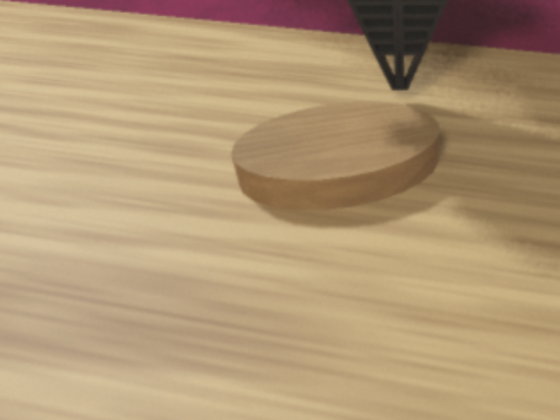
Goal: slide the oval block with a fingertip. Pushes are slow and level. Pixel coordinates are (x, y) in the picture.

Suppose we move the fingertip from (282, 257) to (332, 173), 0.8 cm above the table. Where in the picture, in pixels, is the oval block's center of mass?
(339, 153)

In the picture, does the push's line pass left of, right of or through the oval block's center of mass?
Through it

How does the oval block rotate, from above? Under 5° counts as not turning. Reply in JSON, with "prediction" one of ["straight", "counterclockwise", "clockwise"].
{"prediction": "straight"}
